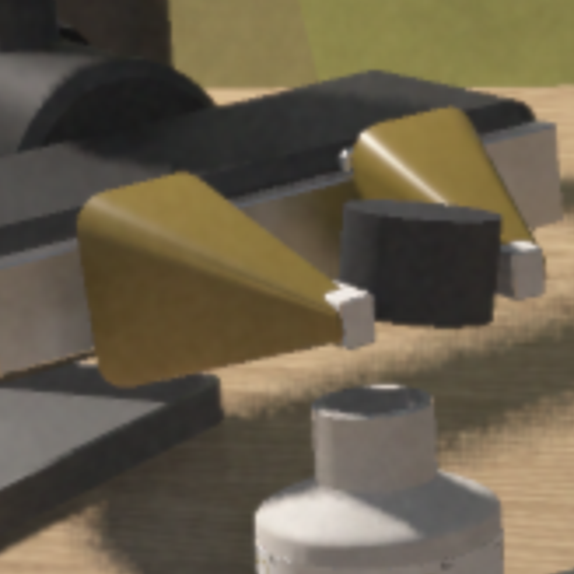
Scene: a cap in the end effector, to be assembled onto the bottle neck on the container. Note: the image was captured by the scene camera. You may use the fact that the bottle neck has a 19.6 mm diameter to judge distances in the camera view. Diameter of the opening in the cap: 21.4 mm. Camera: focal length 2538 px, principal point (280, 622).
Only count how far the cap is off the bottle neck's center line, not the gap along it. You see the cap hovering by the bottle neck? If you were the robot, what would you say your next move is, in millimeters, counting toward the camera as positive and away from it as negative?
+9.9 mm
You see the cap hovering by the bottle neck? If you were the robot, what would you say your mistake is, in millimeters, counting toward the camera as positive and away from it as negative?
-9.9 mm
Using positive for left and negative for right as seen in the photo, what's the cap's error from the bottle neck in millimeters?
-7.4 mm
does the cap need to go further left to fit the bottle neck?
yes
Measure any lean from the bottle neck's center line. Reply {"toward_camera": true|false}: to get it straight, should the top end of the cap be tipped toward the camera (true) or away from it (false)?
{"toward_camera": true}
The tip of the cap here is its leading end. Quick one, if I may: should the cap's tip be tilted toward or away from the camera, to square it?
Away
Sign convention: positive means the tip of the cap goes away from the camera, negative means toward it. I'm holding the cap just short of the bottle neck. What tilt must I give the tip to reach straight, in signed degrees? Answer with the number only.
4
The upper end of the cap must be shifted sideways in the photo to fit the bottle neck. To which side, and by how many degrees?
Left, 7°
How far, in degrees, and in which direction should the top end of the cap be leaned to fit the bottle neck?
7° to the left
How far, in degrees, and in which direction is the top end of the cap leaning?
7° to the right
